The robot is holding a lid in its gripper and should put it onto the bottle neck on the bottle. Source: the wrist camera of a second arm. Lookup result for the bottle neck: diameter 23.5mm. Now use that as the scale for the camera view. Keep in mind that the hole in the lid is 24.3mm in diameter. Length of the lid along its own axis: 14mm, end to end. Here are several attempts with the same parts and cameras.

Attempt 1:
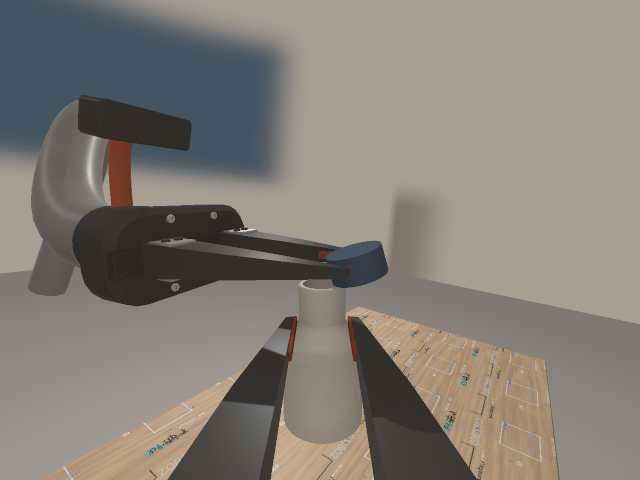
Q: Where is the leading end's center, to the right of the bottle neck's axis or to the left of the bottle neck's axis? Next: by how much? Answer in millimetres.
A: Right, 19.1 mm
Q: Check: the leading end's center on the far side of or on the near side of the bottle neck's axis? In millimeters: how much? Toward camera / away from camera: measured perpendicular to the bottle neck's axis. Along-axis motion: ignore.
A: Near side, 0.3 mm
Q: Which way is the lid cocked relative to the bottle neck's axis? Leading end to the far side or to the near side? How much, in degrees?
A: Far side, 2°
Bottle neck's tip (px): (322, 283)
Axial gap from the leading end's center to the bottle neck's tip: 4.0 mm

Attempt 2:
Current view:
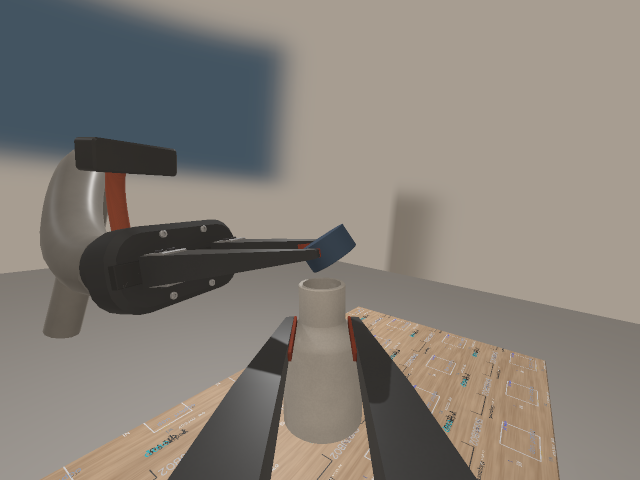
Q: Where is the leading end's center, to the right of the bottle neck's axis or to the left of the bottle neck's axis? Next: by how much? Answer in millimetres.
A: Right, 6.8 mm
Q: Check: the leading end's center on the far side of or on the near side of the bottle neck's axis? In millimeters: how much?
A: Far side, 17.6 mm
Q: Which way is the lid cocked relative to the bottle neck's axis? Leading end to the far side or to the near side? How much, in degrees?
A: Near side, 3°
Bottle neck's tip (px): (322, 283)
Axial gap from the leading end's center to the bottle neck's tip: 9.2 mm

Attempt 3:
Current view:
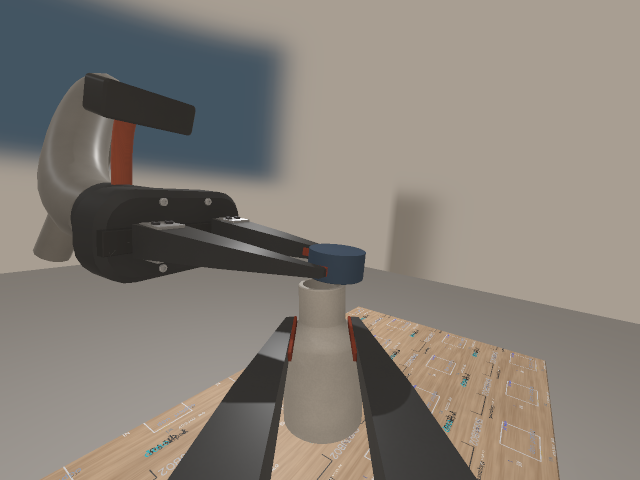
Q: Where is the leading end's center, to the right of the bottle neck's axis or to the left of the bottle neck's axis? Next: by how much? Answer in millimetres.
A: Right, 6.5 mm
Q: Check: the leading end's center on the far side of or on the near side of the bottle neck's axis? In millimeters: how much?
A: Far side, 2.2 mm
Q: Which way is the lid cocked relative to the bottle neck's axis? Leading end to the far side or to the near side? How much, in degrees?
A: Far side, 2°
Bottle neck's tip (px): (322, 283)
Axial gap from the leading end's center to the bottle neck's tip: 3.3 mm
